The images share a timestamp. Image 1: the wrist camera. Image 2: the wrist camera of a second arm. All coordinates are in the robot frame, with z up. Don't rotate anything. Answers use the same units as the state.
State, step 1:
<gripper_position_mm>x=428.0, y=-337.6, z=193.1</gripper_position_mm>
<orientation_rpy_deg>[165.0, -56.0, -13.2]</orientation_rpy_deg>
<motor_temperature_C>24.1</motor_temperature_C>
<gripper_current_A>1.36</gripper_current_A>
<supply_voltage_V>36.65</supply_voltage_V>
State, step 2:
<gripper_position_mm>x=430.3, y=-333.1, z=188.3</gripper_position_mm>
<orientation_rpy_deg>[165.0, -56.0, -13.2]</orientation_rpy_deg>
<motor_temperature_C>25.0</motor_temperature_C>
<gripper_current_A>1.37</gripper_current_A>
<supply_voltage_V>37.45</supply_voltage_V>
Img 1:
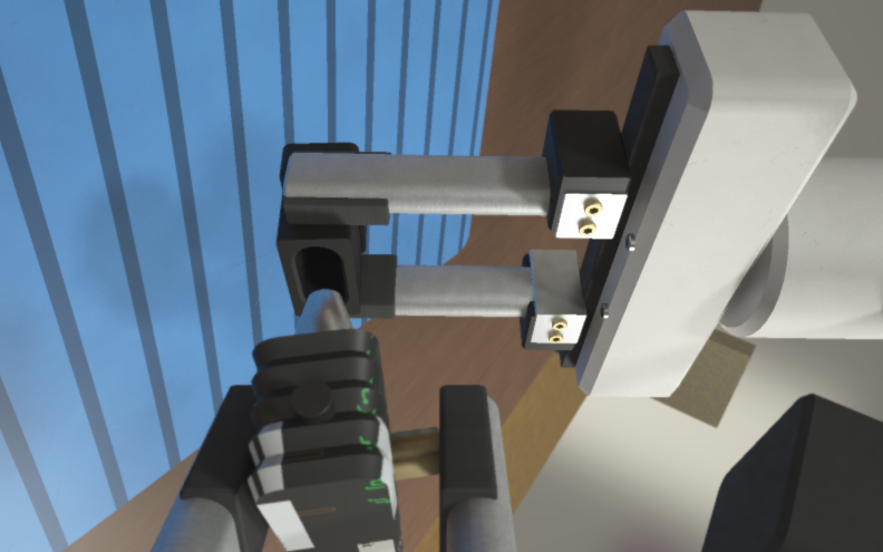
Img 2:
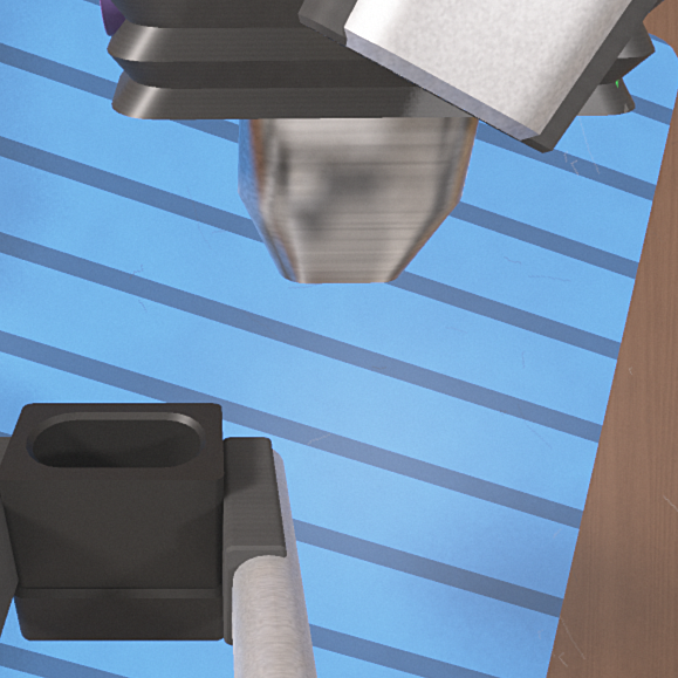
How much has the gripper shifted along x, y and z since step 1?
x=2.3, y=4.5, z=-4.8
